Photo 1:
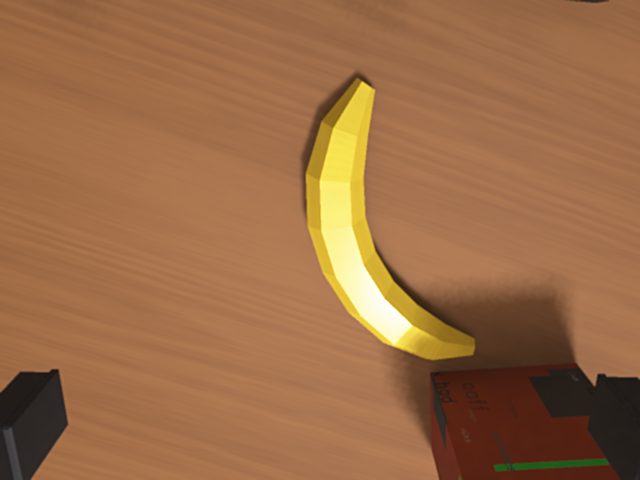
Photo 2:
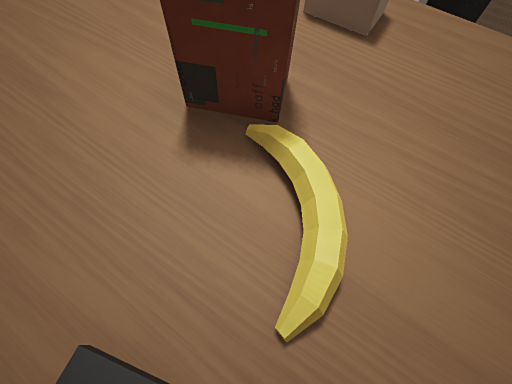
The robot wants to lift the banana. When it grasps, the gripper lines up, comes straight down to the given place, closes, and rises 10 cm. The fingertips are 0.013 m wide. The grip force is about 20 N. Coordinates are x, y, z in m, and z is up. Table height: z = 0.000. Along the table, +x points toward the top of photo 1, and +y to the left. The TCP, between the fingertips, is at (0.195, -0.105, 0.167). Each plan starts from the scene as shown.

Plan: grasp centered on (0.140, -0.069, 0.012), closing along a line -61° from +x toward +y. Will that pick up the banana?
No

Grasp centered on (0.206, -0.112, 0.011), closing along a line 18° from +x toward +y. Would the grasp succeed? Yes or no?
No

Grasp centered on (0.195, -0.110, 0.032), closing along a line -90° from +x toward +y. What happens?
The fingers miss it, and close on air.
